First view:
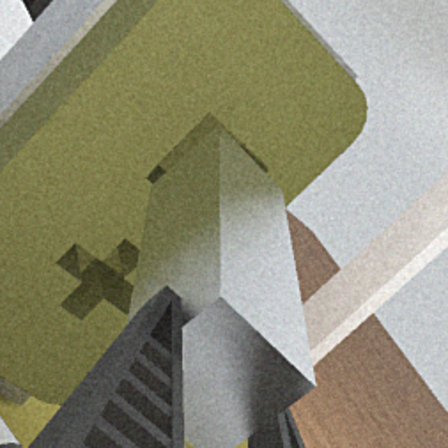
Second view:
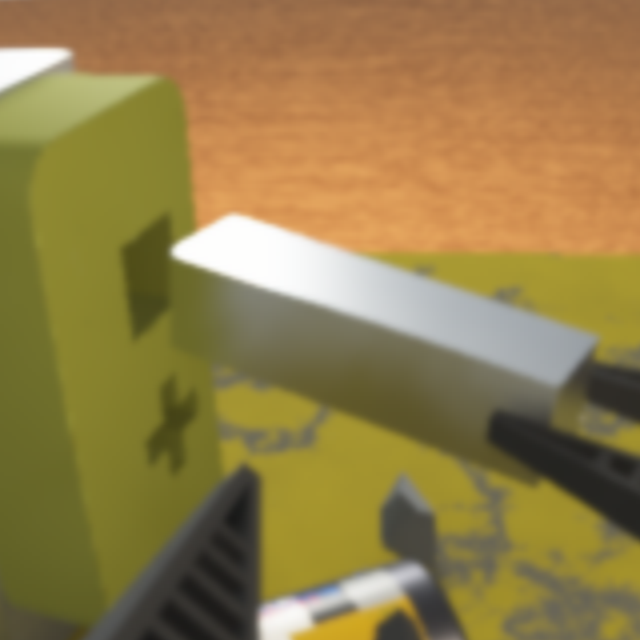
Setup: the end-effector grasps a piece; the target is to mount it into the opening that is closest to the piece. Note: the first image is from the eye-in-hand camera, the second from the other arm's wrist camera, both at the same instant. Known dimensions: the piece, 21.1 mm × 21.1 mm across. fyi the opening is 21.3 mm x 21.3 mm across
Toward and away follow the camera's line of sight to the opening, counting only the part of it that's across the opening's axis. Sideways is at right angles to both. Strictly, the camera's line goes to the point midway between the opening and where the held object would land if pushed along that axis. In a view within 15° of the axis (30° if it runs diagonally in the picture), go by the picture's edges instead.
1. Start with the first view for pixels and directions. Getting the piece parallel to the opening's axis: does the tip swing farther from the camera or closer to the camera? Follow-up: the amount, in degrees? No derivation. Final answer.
7° closer
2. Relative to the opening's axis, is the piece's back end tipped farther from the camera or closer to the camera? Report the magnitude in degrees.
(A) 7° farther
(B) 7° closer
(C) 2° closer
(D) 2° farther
B
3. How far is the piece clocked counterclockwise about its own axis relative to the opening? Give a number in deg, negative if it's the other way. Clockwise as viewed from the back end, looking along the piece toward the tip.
-1
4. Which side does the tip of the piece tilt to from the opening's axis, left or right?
right
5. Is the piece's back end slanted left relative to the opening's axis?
yes
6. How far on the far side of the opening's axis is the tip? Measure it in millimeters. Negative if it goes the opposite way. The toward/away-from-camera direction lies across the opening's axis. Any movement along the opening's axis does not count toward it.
-2
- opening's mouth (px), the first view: (208, 174)
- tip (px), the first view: (216, 188)
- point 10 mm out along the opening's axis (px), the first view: (216, 192)
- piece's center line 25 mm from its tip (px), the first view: (216, 233)
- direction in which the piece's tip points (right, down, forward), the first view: [0.00, -0.47, 0.88]
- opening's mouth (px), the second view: (153, 275)
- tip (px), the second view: (201, 281)
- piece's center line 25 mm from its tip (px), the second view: (306, 317)
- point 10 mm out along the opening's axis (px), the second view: (195, 280)
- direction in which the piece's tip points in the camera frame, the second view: [-0.85, -0.36, 0.38]
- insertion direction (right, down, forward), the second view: [-0.93, -0.18, 0.32]
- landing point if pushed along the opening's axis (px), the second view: (148, 274)
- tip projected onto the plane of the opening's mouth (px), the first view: (206, 167)
